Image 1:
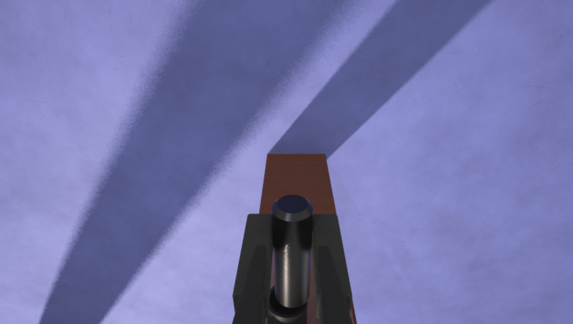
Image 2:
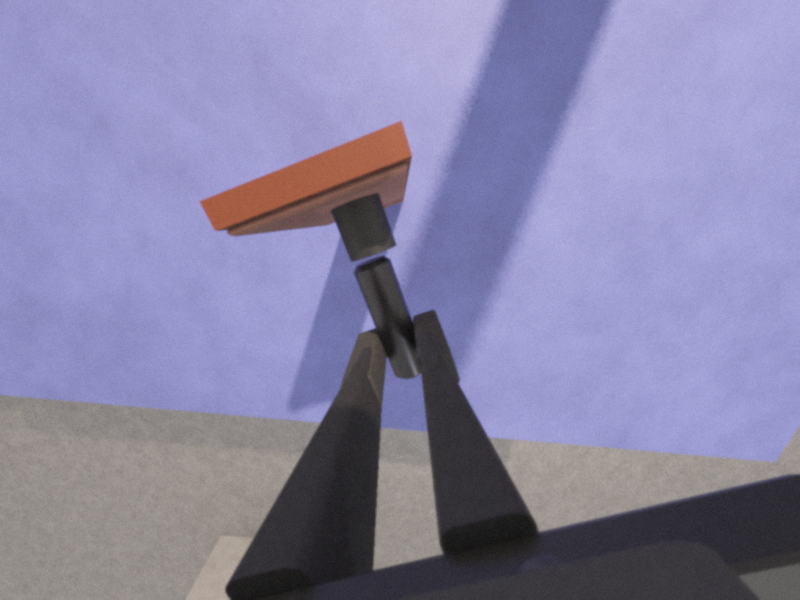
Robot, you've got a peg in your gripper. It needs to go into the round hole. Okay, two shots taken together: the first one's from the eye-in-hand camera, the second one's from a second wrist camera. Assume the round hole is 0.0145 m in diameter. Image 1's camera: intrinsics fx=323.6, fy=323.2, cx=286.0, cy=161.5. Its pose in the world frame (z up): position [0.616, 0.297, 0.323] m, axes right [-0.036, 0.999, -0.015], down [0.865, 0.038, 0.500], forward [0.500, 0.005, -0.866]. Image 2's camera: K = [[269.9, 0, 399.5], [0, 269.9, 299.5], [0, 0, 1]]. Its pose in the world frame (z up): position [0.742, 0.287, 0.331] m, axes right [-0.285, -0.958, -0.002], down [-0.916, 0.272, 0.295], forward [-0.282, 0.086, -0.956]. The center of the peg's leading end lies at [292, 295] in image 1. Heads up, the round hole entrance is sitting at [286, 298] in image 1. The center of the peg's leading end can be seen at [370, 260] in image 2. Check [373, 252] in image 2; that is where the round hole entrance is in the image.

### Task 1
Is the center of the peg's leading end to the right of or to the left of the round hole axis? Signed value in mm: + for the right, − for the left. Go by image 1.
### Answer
2
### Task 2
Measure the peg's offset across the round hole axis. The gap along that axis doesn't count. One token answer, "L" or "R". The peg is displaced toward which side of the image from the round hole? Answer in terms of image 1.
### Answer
R
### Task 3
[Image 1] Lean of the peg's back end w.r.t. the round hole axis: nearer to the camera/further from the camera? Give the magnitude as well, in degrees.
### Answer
0 degrees
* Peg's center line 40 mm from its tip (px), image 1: [292, 220]
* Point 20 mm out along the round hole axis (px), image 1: [286, 265]
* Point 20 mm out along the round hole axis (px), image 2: [392, 303]
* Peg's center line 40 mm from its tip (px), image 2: [405, 355]
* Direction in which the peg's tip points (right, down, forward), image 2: [-0.33, -0.90, -0.28]
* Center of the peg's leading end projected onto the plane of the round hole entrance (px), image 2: [367, 255]
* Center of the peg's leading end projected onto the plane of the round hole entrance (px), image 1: [292, 298]
